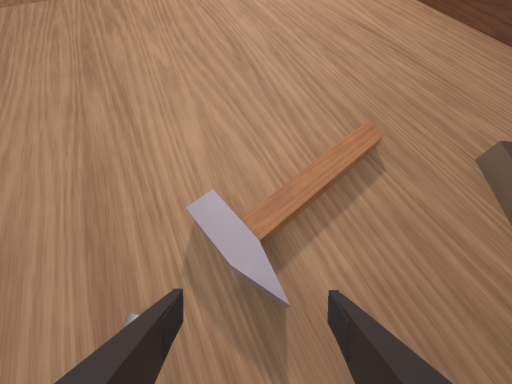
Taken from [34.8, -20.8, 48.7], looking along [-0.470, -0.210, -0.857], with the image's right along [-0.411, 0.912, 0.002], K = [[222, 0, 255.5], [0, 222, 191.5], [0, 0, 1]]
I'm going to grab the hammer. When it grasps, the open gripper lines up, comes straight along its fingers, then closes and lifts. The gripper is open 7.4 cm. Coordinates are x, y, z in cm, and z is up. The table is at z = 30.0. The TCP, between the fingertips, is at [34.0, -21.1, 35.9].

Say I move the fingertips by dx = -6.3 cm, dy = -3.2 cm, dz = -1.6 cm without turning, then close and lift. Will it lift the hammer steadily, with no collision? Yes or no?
No

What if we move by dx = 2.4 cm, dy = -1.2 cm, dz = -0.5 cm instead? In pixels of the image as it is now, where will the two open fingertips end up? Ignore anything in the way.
[138, 344] and [288, 346]

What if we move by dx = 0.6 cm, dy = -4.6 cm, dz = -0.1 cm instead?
[107, 278] and [242, 279]
